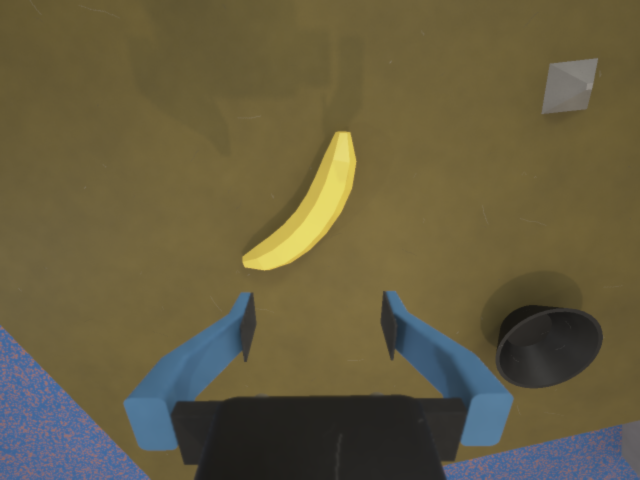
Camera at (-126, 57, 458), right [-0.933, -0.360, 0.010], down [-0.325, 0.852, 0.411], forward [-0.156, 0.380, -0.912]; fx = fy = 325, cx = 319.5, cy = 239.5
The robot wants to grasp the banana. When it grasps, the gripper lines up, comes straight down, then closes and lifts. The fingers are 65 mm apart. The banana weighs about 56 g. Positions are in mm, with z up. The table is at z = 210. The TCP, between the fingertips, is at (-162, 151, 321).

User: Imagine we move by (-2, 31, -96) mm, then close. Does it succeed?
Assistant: No

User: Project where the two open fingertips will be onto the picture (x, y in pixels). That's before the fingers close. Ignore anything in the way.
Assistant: (266, 267) and (345, 266)

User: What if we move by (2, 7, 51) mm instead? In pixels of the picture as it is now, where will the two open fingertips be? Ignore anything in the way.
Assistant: (221, 401) and (392, 399)

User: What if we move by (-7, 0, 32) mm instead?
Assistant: (257, 358) and (409, 356)

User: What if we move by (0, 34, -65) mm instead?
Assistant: (257, 291) and (345, 290)

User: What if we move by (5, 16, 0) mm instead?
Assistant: (236, 329) and (359, 327)

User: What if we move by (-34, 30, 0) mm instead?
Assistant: (298, 366) and (413, 365)

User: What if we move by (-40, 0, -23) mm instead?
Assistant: (326, 304) and (434, 303)

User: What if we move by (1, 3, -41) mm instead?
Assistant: (262, 272) and (365, 271)

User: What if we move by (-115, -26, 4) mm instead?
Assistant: (478, 338) and (601, 337)
